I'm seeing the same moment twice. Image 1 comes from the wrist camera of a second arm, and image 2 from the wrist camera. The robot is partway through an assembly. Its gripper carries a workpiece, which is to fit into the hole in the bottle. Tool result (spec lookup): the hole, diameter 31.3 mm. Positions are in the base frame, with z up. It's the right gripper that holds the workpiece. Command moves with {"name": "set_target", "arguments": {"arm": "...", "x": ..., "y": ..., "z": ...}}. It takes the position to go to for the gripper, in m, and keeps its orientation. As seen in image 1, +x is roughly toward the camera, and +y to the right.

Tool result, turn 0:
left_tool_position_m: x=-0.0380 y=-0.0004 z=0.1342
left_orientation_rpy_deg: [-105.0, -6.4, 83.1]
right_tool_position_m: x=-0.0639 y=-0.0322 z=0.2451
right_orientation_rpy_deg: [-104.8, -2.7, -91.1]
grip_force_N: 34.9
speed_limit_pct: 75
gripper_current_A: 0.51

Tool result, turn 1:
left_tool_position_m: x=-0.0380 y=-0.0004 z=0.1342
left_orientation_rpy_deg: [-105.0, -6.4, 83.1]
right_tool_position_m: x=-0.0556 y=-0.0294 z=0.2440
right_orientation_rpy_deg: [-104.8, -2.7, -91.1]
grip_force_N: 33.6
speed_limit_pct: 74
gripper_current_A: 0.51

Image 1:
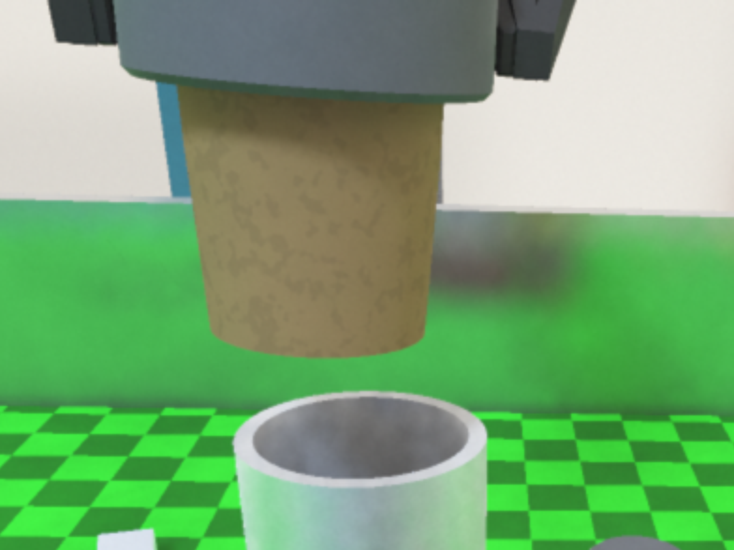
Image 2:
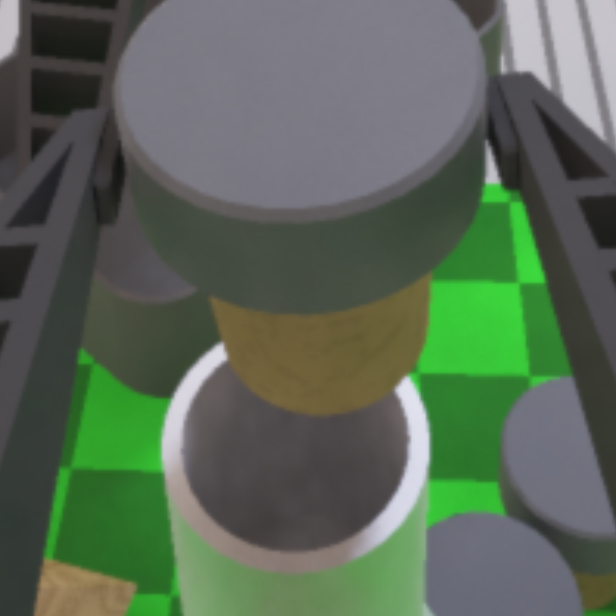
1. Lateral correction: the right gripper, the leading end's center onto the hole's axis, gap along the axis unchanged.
{"name": "set_target", "arguments": {"arm": "right", "x": -0.0607, "y": -0.0247, "z": 0.2440}}
